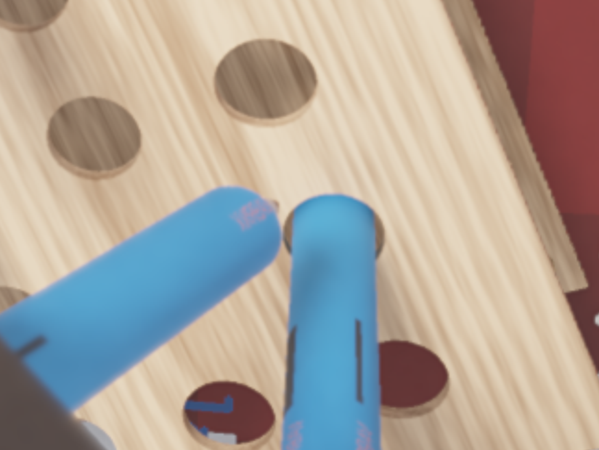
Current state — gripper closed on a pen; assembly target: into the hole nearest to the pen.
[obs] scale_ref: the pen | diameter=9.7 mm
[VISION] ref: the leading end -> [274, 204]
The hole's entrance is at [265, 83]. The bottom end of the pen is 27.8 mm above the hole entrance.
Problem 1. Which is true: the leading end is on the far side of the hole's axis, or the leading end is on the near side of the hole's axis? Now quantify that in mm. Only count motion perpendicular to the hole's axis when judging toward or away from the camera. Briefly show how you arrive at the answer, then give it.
Leading end at [274, 204], hole at [265, 83]
Gap along the axis ≈ 27.8 mm
Pushed straight in, it lands at [282, 97]
Its miss has a component of 12.4 px to the far side
Scale that way ≈ 7.33 px/mm
Offset = 12.4 / 7.33 = 1.7 mm
Final answer: far side, 1.7 mm
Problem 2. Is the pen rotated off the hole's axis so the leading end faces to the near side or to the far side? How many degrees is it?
far side, 14°
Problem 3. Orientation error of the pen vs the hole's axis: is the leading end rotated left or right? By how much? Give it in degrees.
right, 17°
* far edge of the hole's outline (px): [261, 127]
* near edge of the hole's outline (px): [268, 38]
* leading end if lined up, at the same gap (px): [254, 189]
